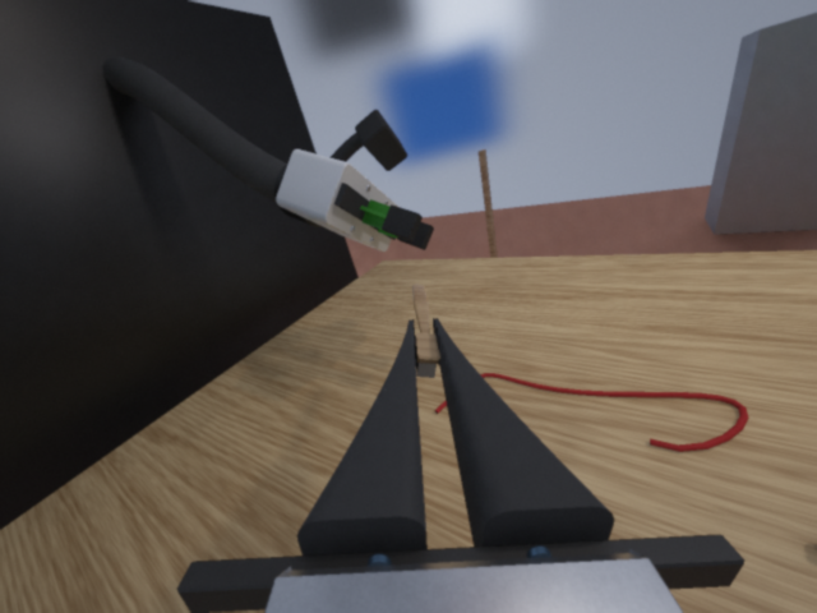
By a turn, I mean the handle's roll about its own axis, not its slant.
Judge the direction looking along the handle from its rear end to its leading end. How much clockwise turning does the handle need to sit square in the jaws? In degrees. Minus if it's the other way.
-9

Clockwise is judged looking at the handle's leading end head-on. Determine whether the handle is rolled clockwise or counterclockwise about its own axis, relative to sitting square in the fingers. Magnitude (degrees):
9° counterclockwise
